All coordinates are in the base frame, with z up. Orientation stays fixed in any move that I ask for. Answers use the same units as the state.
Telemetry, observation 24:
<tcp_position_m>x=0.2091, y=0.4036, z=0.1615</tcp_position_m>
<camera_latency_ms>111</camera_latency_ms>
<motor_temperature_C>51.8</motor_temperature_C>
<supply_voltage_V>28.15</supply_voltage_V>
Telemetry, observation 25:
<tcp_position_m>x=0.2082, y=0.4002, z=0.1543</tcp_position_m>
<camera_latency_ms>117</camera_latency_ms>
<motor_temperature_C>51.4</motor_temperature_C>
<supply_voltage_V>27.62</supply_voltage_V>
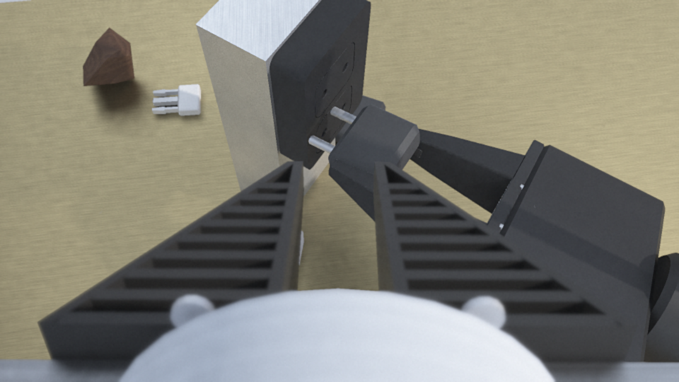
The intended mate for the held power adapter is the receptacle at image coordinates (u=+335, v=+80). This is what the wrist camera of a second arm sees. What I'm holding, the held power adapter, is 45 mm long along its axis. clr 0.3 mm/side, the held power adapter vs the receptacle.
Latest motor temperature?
51.4 C

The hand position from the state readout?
x=0.2082, y=0.4002, z=0.1543

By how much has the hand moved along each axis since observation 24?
x=-0.0009, y=-0.0034, z=-0.0072

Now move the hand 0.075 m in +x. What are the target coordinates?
x=0.2832, y=0.4002, z=0.1543
